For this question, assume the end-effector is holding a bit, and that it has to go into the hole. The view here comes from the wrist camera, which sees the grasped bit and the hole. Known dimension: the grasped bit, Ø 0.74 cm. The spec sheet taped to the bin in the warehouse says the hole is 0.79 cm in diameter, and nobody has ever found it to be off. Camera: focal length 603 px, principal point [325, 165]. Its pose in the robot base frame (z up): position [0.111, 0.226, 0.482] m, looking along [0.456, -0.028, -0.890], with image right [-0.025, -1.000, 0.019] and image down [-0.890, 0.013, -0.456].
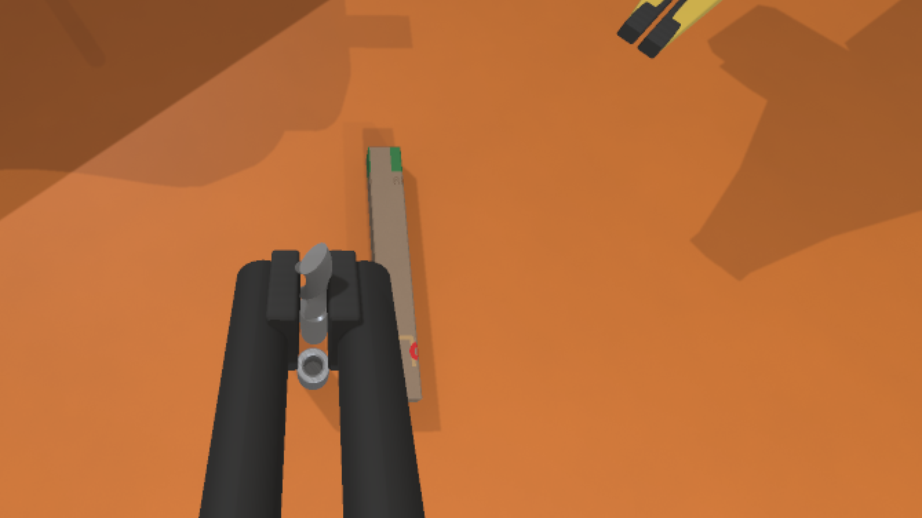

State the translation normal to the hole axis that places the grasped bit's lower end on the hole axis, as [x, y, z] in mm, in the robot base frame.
[3.2, 0.1, 0.0]
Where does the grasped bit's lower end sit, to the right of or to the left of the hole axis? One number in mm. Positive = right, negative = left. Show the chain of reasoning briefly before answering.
Lower end at [314, 331], hole at [313, 365]
Gap along the axis ≈ 79.8 mm
Pushed straight in, it lands at [313, 373]
Its miss has a component of 0.5 px right
Scale that way ≈ 2.47 px/mm
Offset = 0.5 / 2.47 = 0.2 mm
Final answer: 0.2
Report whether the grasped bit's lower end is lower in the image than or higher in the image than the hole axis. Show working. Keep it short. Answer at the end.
Lower end at [314, 331], hole at [313, 365]
Gap along the axis ≈ 79.8 mm
Pushed straight in, it lands at [313, 373]
Its miss has a component of 8.3 px toward the bottom of the picture
Scale that way ≈ 2.57 px/mm
Offset = 8.3 / 2.57 = 3.2 mm
Final answer: Lower
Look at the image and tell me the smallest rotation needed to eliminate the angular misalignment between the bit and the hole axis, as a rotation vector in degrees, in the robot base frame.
[0, 0, 0]
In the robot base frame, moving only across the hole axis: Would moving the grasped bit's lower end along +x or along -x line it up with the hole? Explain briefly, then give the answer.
Move right ≈ -0.2 mm, along [-0.02, -1.00, 0.00]
Move toward the bottom of the picture ≈ -3.2 mm, along [-1.00, 0.02, 0.00]
x: -0.2 × -0.02 + -3.2 × -1.0 = 3.2 mm
Final answer: +x
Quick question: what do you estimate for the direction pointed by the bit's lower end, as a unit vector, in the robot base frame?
[0.00, 0.00, -1.00]
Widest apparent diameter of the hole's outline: 20 px
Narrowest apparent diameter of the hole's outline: 19 px
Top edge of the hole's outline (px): [313, 355]
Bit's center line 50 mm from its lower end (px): [313, 282]
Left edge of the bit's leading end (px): [303, 331]
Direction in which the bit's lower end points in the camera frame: [-0.01, 0.46, 0.89]
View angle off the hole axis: 9°
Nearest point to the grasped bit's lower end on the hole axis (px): [313, 320]
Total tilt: 0°
